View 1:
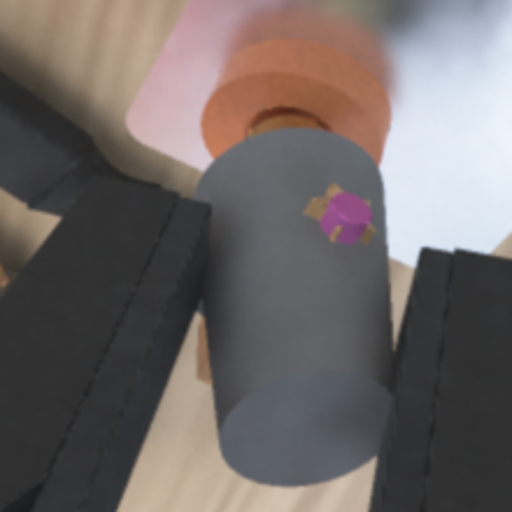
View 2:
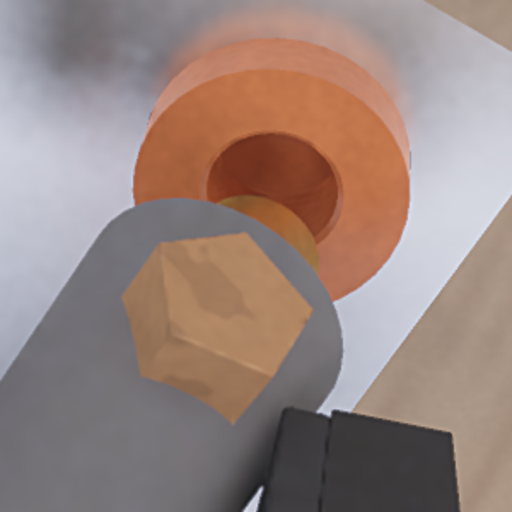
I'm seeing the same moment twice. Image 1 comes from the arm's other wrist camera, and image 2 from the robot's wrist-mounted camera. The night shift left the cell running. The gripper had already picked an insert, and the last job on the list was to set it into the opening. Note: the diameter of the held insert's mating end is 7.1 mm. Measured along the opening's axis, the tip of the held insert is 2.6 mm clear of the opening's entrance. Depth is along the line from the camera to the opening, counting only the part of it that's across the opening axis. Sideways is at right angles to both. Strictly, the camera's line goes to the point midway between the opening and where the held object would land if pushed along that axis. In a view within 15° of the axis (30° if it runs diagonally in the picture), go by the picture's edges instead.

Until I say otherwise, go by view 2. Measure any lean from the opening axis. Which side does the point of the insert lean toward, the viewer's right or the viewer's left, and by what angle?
The viewer's right, 17°

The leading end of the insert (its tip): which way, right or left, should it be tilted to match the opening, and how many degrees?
Left, 17°

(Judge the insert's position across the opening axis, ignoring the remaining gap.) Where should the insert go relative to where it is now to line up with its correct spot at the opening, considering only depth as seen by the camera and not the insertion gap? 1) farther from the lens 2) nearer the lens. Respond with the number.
2

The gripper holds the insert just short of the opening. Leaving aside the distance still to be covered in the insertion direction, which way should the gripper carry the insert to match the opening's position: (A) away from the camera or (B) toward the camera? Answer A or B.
B

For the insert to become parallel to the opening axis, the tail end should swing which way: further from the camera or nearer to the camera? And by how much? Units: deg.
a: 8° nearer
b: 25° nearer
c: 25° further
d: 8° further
a

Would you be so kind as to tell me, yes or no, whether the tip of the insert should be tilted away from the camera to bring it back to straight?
Yes

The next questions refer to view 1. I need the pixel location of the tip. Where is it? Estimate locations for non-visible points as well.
(285, 148)

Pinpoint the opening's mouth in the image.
(291, 141)

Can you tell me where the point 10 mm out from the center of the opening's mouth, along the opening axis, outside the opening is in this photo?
(258, 234)

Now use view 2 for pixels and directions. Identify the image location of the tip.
(261, 247)

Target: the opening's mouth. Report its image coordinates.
(271, 195)

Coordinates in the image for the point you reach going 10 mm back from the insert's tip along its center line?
(181, 361)

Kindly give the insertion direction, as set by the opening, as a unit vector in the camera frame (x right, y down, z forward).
[-0.01, -0.38, 0.93]

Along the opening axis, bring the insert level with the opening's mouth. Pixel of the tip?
(265, 223)

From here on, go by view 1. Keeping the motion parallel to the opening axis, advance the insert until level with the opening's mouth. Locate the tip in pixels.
(293, 126)

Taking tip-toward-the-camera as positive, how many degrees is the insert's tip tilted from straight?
-11 degrees

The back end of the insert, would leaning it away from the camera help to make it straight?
Yes
